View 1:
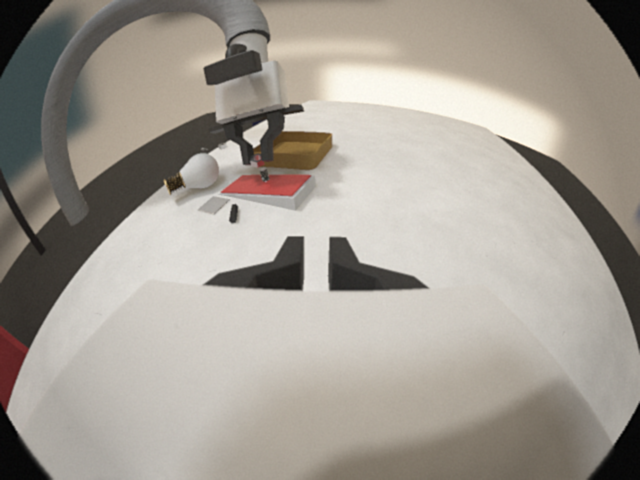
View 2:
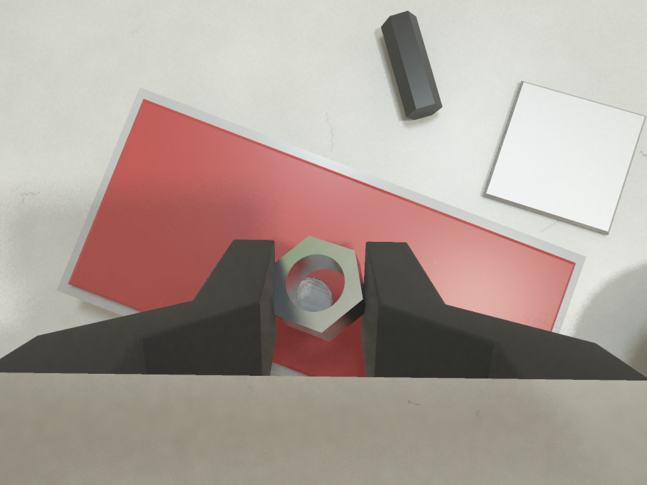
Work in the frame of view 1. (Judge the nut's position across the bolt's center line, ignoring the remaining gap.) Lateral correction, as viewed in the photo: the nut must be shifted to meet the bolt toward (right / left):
Right
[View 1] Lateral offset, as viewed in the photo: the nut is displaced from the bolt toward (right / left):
Left
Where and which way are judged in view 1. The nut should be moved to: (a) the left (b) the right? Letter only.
b
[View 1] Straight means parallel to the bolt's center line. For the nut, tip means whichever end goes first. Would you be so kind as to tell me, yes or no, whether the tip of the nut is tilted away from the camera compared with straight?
Yes
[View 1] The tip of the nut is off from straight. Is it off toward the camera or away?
away
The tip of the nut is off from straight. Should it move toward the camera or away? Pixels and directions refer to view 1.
toward
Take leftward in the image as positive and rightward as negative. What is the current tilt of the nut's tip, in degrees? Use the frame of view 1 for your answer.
4.1°
